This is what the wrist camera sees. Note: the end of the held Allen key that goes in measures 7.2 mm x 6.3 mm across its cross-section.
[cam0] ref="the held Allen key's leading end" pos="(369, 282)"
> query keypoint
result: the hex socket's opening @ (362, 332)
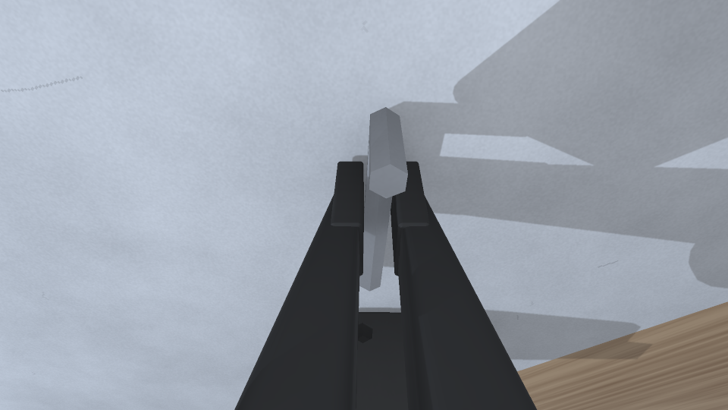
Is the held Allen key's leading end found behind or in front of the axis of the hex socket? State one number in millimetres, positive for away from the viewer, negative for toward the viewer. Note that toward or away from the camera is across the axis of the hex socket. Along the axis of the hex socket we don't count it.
3
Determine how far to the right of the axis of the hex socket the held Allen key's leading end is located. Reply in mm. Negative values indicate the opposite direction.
2
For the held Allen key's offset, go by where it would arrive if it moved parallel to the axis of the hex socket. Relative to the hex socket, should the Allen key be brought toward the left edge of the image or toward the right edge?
It should be brought toward the left edge.
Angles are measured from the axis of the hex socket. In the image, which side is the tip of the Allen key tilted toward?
Left
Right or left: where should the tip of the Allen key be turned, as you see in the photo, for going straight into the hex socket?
right
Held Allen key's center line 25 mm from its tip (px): (375, 221)
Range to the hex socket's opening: 12.5 cm
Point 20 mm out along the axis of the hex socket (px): (363, 296)
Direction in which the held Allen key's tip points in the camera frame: [-0.06, 0.76, 0.65]
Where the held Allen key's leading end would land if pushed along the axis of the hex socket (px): (368, 323)
